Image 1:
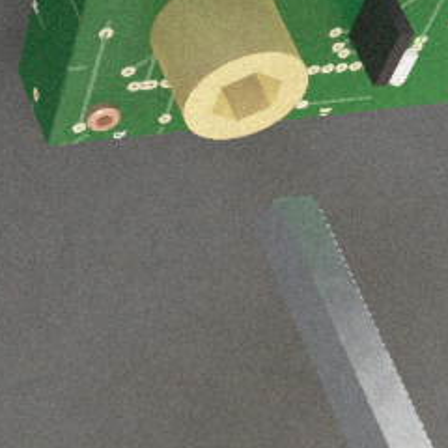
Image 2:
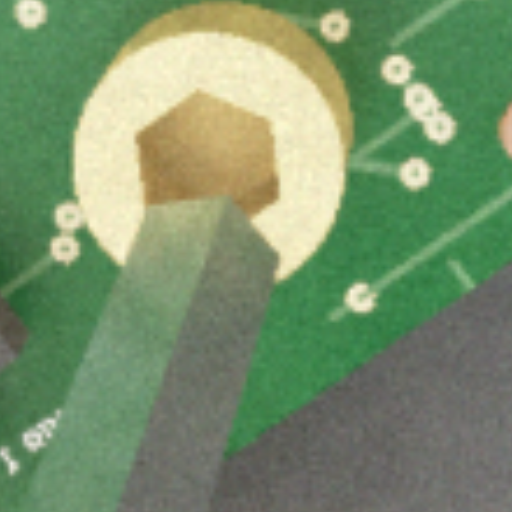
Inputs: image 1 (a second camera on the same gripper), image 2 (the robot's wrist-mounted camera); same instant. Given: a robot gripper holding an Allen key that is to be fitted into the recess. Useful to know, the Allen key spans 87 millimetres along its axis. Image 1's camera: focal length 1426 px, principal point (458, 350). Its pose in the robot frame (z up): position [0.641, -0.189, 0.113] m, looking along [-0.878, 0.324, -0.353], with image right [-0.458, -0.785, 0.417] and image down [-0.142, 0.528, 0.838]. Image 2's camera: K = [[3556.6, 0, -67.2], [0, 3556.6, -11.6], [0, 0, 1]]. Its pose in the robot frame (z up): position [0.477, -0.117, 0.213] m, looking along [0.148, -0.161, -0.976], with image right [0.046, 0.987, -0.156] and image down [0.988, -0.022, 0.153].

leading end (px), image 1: (286, 215)
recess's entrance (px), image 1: (247, 97)
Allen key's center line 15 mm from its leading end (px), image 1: (336, 326)
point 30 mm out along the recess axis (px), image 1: (351, 319)
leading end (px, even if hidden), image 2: (202, 264)
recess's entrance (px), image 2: (207, 166)
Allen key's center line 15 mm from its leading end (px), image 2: (162, 374)
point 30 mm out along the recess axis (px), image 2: (155, 296)
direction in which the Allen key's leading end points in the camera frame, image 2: [0.19, -0.27, 0.94]
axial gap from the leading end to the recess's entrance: 16 mm
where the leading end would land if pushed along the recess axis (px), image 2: (226, 196)
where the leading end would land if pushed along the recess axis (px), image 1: (231, 97)

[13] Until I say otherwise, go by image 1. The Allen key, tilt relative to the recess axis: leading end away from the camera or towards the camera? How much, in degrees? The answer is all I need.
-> 7° away

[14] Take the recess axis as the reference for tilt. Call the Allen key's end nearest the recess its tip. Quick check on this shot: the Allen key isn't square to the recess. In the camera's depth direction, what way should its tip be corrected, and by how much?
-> Toward the camera, 7°

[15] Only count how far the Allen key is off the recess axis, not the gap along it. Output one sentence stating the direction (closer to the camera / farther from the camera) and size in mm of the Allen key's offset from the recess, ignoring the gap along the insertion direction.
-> The Allen key is 1 mm closer to the camera.

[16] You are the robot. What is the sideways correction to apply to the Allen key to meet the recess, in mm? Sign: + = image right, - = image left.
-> +2 mm
